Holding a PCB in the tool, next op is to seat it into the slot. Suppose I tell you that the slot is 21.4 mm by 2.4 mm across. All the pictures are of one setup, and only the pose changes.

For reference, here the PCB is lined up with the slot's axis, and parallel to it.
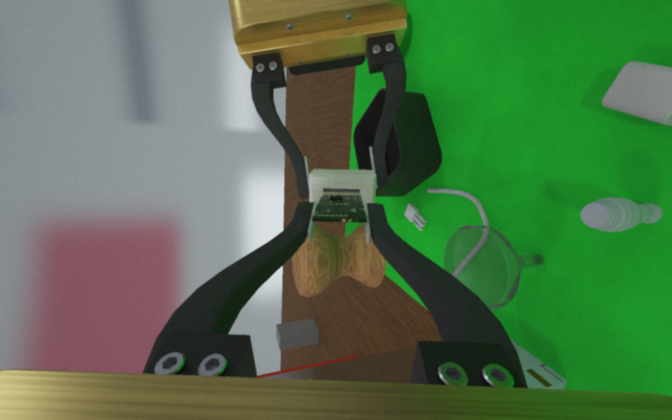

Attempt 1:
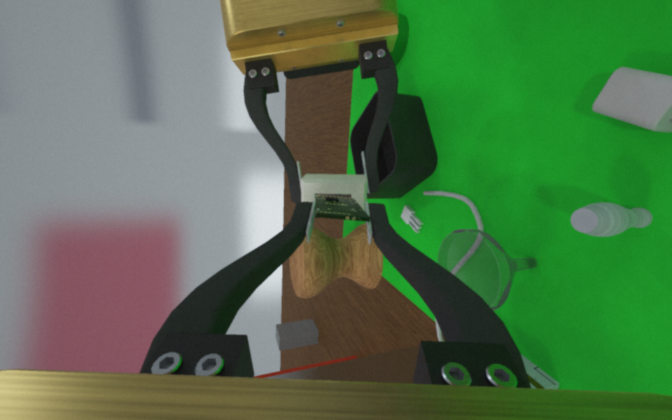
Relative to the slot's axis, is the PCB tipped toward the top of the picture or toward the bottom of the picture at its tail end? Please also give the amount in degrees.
up, 3°
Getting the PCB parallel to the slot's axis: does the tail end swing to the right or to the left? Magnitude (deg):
left, 6°
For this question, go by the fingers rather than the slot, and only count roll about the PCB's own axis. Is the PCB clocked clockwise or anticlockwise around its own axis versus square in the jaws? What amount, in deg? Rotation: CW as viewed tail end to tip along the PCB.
clockwise, 5°
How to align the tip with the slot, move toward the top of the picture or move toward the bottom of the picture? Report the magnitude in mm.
down, 1.9 mm
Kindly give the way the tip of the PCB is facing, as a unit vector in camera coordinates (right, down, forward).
[-0.07, -0.19, 0.98]
